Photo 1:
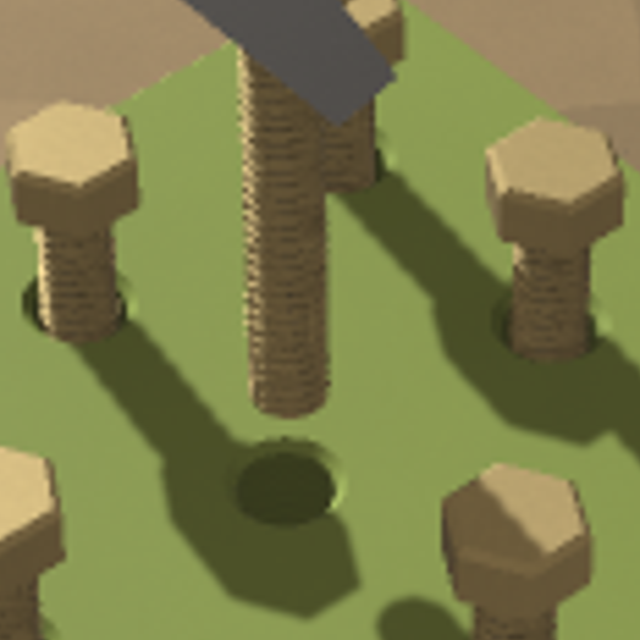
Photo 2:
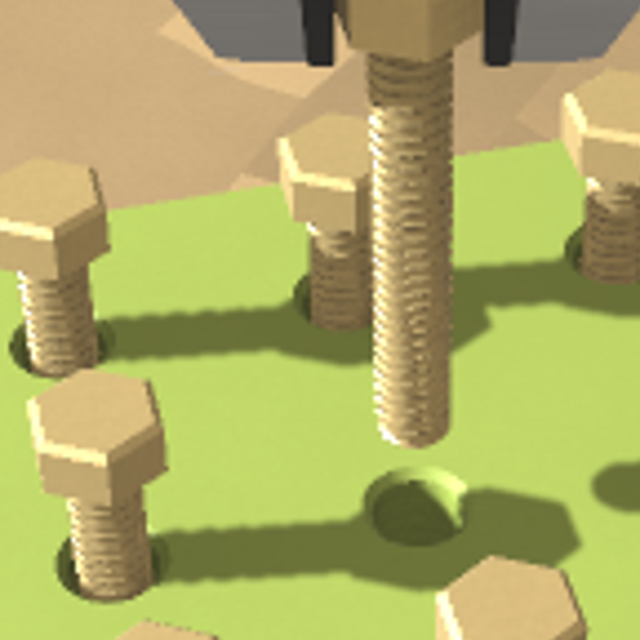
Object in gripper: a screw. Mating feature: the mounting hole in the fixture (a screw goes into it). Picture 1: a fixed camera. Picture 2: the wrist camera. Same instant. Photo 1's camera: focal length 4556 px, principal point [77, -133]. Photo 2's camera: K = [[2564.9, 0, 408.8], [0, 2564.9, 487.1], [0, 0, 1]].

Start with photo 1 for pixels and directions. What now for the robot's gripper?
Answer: It's lined up and straight, so push it straight in.
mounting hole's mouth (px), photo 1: [285, 481]
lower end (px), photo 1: [289, 393]
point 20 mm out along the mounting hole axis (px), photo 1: [282, 282]
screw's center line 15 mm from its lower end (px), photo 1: [285, 238]
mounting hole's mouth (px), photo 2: [417, 505]
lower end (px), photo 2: [414, 424]
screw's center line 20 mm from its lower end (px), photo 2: [411, 225]
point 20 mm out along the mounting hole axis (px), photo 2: [418, 319]
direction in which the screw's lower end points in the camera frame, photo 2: [0.01, 0.70, 0.72]
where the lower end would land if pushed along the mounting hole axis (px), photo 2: [414, 501]
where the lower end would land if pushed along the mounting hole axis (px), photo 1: [290, 476]
